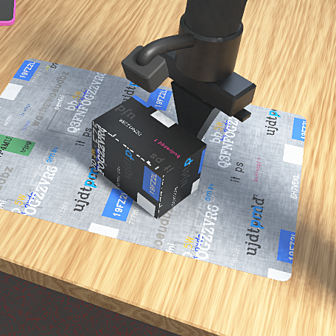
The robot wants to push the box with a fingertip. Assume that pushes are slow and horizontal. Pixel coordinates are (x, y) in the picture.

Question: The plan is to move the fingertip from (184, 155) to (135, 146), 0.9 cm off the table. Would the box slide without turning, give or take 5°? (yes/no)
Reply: no

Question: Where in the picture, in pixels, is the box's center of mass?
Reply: (146, 155)
